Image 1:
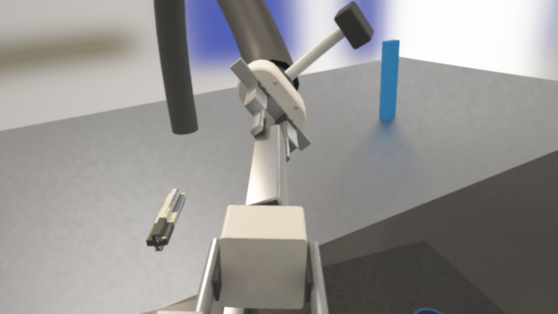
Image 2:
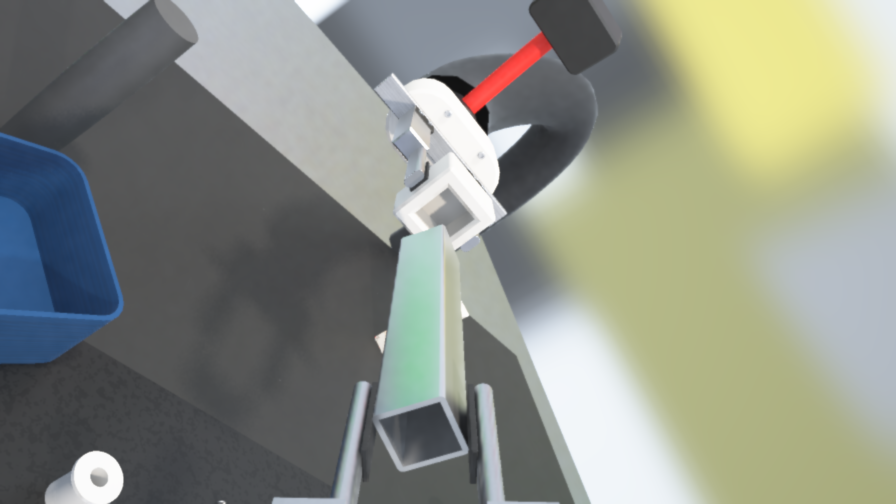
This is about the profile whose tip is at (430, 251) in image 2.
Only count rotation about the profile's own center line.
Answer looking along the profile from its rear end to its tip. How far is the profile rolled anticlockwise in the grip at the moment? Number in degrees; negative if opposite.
21.5
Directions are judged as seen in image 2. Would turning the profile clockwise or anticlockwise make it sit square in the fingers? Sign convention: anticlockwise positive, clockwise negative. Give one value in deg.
-21.5
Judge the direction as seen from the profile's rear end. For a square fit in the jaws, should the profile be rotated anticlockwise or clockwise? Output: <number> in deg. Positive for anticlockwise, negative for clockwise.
-21.5
